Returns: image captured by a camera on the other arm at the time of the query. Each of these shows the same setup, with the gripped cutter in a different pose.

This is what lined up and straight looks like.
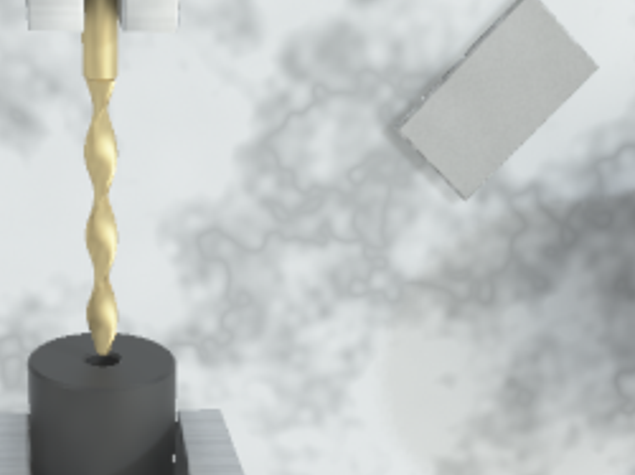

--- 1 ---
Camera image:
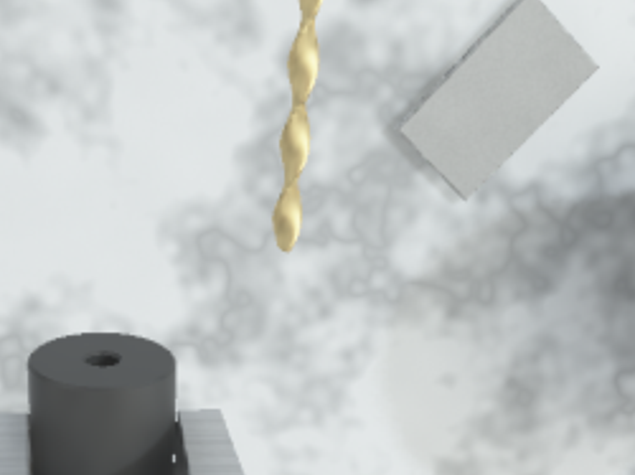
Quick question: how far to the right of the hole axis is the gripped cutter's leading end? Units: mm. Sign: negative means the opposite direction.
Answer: 21

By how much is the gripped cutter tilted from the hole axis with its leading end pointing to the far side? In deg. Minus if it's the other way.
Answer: 2

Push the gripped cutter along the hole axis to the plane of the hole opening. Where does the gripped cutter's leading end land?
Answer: [279, 313]

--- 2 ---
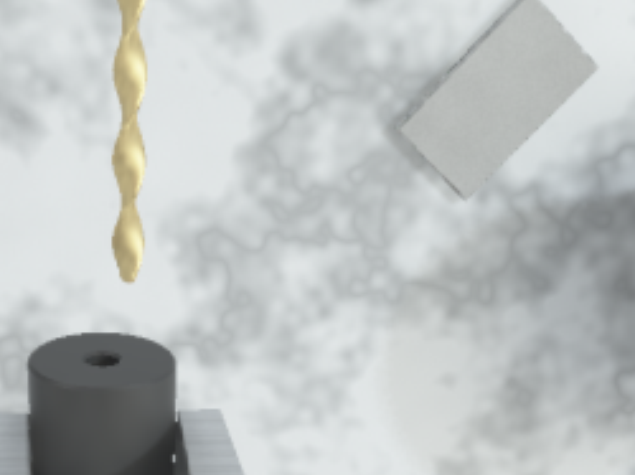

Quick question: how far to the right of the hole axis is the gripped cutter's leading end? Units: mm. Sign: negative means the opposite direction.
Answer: 3

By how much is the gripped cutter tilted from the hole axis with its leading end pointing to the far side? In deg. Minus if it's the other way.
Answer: 1

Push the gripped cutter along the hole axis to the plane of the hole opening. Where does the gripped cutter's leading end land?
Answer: [127, 356]

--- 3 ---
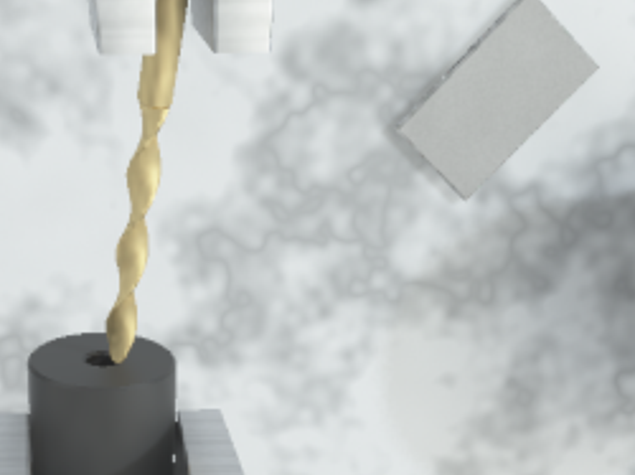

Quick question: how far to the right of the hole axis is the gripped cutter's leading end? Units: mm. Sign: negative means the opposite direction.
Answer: 2

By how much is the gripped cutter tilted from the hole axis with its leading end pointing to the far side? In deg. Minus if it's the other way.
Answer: 9

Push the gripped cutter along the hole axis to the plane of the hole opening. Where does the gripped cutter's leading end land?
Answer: [116, 358]

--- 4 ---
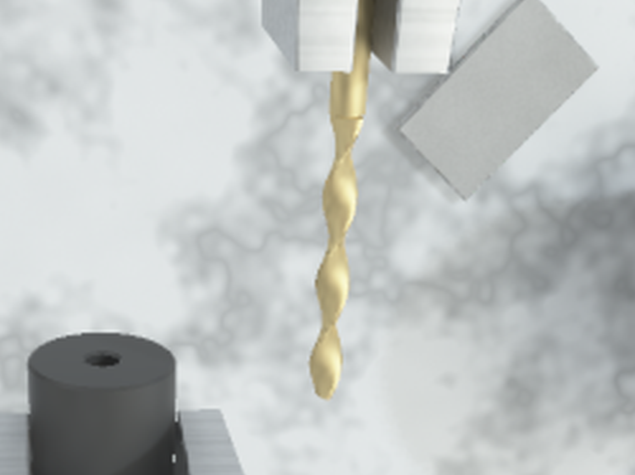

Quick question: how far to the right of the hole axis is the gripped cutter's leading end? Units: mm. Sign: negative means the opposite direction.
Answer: 25

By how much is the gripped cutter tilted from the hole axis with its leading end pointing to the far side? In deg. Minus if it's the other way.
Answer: 0

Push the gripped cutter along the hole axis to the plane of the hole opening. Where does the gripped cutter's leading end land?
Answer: [322, 394]

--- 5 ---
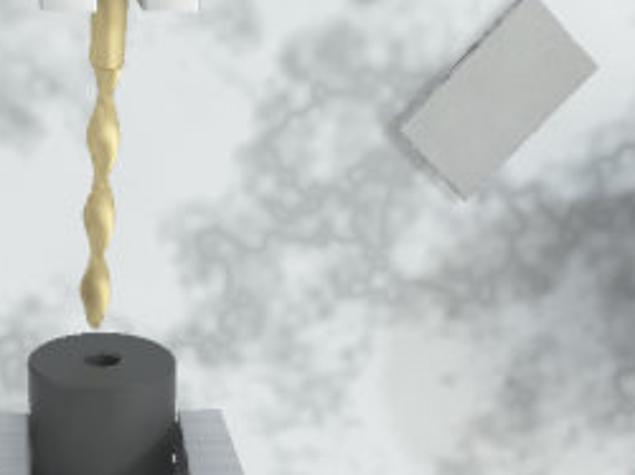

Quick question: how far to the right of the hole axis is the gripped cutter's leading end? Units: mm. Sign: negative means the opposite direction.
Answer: -1

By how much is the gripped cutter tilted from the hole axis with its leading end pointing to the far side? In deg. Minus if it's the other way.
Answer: 9

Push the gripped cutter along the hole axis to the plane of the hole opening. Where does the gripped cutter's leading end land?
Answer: [93, 346]

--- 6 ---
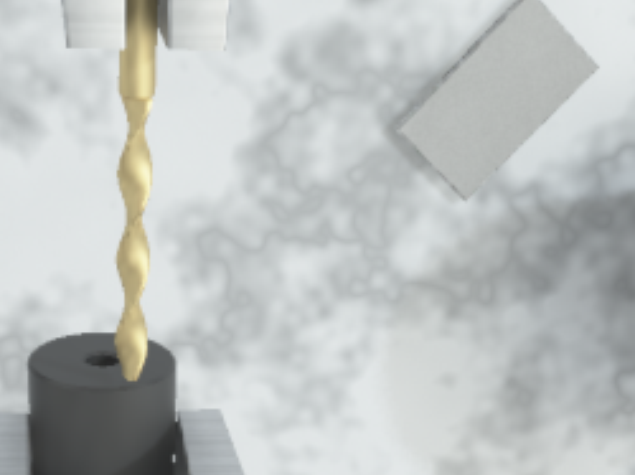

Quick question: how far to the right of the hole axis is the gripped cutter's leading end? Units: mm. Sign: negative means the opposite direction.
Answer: 3

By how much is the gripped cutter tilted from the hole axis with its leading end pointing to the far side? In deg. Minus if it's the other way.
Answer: 1

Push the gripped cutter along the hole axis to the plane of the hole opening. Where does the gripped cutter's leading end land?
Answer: [130, 384]

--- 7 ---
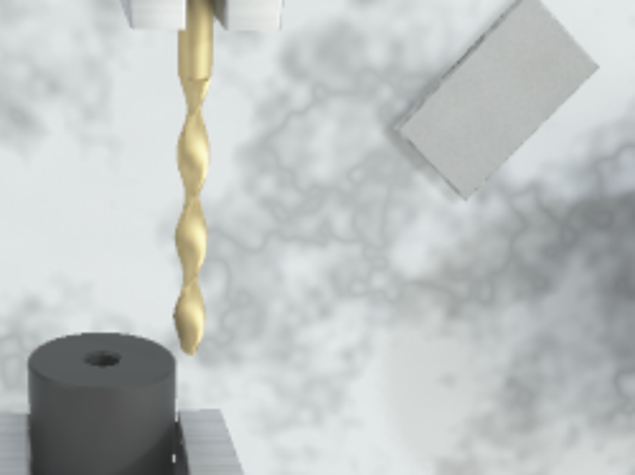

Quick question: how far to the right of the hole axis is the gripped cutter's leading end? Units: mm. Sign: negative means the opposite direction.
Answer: 10

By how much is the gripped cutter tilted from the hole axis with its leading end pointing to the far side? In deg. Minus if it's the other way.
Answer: 0

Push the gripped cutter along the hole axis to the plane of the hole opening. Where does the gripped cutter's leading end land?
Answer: [188, 363]
